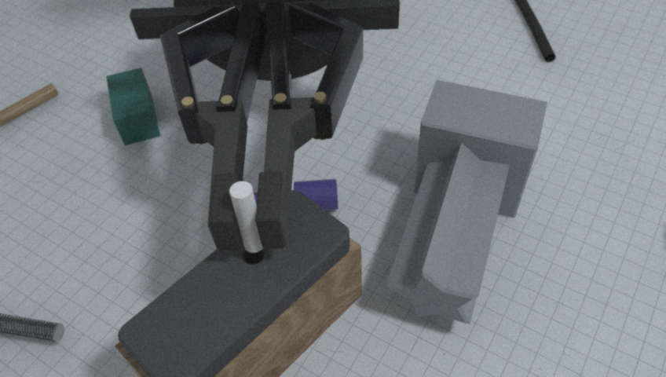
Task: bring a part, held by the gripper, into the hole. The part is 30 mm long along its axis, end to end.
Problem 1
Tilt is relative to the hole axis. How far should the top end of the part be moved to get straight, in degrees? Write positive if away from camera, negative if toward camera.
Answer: -2°

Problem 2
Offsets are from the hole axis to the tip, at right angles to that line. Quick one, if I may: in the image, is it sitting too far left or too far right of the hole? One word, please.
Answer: right

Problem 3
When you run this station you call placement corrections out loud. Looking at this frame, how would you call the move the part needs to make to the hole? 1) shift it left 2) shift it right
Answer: 1
